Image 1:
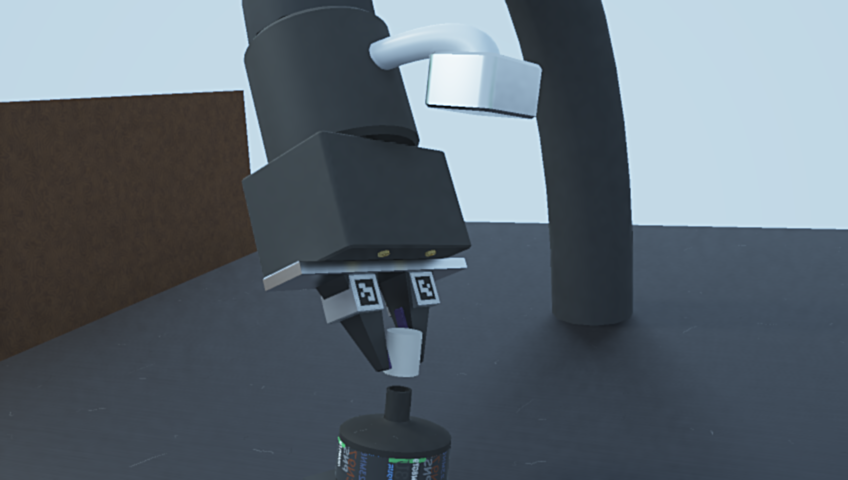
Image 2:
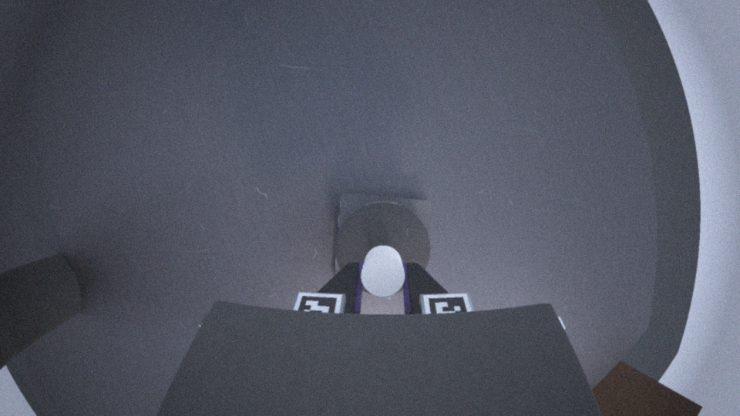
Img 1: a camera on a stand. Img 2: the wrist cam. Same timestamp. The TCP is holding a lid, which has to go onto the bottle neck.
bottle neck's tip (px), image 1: [399, 388]
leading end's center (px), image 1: [400, 372]
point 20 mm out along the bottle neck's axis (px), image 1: [403, 346]
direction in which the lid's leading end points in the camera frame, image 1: [-0.09, 0.99, 0.06]
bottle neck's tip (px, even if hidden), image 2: [382, 259]
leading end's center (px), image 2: [383, 263]
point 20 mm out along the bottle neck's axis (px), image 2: [383, 271]
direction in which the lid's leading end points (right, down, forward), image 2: [0.05, -0.05, 1.00]
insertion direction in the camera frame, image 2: [0.05, -0.05, 1.00]
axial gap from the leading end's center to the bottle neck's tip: 7 mm
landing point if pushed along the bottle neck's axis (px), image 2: [383, 259]
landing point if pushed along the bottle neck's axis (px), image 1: [399, 388]
